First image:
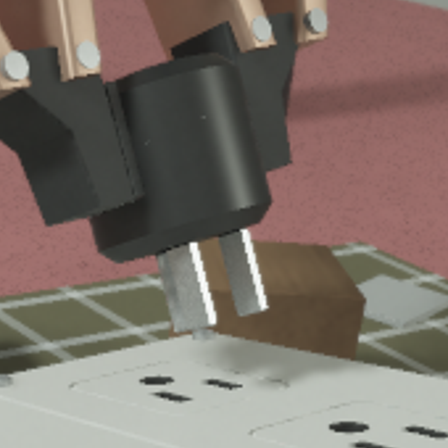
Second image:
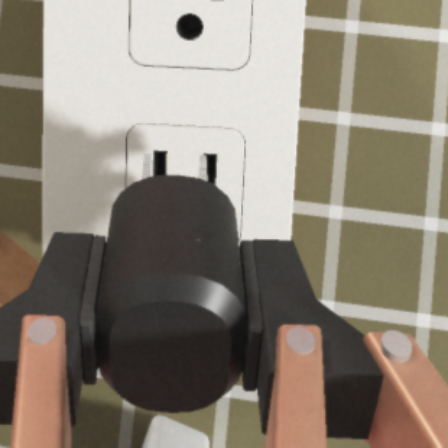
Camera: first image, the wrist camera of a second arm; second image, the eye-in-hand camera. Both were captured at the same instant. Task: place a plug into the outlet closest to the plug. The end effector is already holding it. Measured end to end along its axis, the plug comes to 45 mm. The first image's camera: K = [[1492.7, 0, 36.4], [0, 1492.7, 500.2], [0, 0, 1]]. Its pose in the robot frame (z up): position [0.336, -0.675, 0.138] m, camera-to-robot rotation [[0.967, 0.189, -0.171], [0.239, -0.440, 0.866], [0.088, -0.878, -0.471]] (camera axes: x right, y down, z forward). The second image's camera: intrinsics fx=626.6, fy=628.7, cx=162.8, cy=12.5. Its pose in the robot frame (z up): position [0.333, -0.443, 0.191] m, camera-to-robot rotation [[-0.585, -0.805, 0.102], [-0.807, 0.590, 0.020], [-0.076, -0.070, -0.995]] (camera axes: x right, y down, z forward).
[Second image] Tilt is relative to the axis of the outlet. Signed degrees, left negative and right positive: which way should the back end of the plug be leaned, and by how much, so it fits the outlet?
-5°
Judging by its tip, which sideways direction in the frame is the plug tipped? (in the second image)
Left
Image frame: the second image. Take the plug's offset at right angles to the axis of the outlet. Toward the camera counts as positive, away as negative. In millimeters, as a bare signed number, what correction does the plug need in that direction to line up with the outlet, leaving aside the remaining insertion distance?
-6
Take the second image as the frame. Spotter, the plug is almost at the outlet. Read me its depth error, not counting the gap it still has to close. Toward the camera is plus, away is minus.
+6 mm
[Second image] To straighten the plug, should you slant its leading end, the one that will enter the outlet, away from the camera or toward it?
away
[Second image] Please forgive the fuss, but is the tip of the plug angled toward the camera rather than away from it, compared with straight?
Yes
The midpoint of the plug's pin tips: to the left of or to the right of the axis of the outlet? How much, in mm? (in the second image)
2 mm left
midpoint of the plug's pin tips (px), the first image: x=209, y=325
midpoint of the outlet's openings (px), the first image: x=178, y=385
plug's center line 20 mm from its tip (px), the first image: x=180, y=217
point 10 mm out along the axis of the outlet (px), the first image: x=177, y=333
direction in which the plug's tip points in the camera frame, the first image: [0.27, 0.96, 0.11]
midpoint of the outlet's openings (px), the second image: x=183, y=187
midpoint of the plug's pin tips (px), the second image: x=174, y=181
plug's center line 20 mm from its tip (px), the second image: x=172, y=247
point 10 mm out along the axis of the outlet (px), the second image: x=181, y=204
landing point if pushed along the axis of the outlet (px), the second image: x=177, y=162
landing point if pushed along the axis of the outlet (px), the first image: x=209, y=389
